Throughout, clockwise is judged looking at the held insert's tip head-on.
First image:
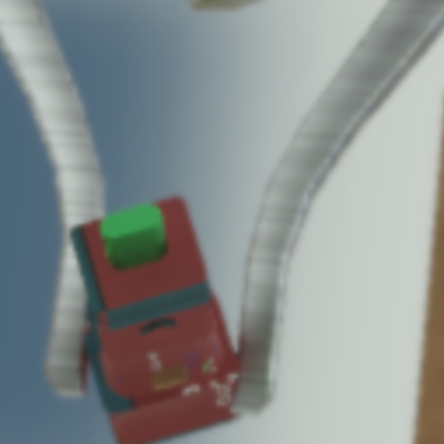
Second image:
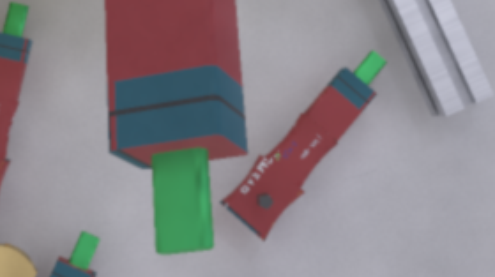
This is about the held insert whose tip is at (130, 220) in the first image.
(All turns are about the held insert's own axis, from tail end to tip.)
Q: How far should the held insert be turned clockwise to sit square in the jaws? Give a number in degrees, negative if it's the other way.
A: 23
